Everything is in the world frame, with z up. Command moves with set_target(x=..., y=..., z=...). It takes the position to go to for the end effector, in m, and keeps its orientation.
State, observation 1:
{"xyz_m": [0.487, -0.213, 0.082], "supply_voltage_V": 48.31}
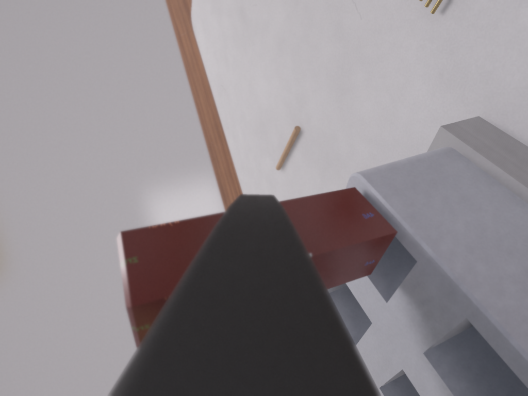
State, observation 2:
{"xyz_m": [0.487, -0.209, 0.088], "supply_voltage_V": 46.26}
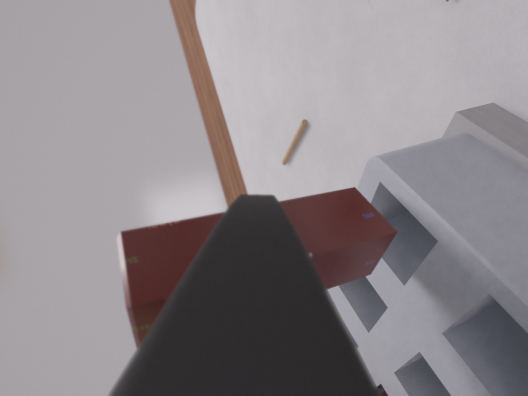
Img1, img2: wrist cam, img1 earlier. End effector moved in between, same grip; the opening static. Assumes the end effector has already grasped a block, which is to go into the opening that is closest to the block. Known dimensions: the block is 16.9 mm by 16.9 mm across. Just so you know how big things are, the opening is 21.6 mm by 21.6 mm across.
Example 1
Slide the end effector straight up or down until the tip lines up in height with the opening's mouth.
set_target(x=0.487, y=-0.209, z=0.080)
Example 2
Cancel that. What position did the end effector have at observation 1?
[0.487, -0.213, 0.082]
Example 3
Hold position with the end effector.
set_target(x=0.487, y=-0.209, z=0.088)
